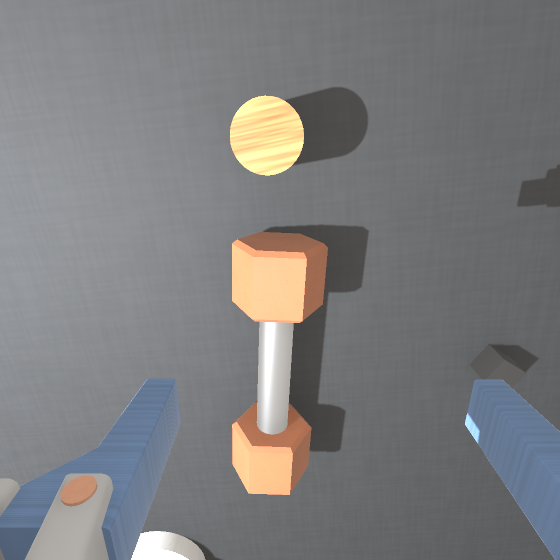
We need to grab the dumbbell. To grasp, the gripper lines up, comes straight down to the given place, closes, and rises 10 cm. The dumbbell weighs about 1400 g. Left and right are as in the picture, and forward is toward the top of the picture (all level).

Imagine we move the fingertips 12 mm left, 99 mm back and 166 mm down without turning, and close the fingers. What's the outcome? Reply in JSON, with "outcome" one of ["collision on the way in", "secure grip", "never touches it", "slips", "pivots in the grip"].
{"outcome": "secure grip"}

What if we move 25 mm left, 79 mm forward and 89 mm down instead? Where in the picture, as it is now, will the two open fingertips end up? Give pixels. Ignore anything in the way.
(152, 74) and (327, 74)

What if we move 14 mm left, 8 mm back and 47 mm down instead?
(174, 332) and (361, 332)

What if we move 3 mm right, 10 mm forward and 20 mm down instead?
(207, 323) and (452, 323)

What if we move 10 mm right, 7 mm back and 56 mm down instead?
(246, 318) and (421, 318)

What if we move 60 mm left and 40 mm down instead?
(28, 321) and (228, 322)

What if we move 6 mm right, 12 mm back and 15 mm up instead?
(194, 501) and (524, 502)

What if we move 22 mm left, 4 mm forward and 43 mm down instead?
(144, 306) and (342, 307)
